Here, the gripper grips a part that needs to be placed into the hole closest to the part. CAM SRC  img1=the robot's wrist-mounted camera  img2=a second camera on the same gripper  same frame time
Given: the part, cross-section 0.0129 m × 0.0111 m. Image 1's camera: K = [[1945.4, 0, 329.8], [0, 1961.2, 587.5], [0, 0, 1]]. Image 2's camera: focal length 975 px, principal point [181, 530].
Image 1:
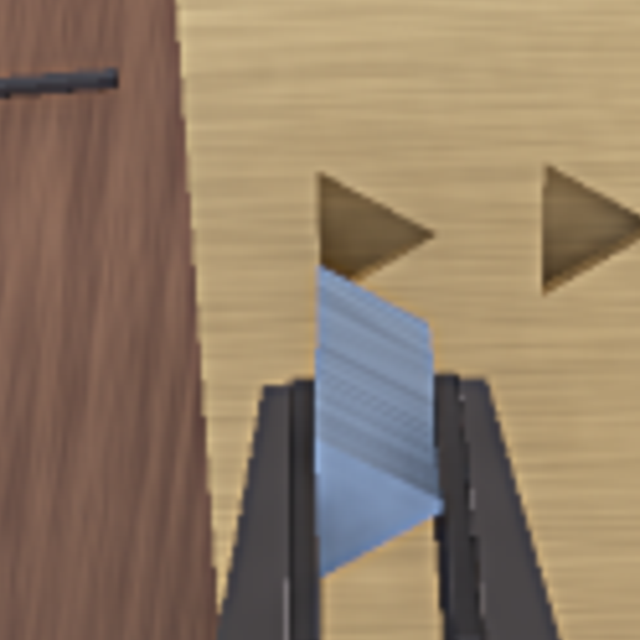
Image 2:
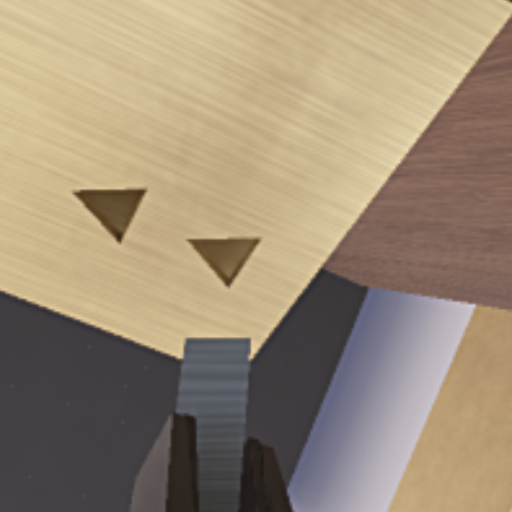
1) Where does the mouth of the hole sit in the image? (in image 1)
[358, 237]

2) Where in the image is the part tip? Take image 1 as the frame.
[355, 324]

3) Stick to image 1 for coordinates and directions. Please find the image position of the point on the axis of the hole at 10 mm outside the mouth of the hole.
[360, 266]

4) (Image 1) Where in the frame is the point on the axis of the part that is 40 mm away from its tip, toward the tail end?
[361, 496]

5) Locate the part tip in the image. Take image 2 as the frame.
[219, 351]

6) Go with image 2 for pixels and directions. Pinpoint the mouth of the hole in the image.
[225, 255]

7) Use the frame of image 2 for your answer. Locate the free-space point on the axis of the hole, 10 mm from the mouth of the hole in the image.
[222, 289]

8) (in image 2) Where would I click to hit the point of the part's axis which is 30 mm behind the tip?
[207, 475]

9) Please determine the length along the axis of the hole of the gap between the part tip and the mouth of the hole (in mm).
27.2 mm

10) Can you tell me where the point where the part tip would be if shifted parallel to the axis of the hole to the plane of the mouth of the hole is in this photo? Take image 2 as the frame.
[228, 256]

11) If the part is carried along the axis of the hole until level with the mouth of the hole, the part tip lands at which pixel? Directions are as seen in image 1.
[352, 239]

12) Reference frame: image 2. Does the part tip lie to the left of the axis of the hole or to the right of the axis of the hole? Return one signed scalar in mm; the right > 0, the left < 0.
+0.7

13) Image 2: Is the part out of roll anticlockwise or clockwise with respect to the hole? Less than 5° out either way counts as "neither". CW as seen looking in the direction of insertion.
neither

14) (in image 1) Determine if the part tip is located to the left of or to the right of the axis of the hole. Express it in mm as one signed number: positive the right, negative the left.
-0.7
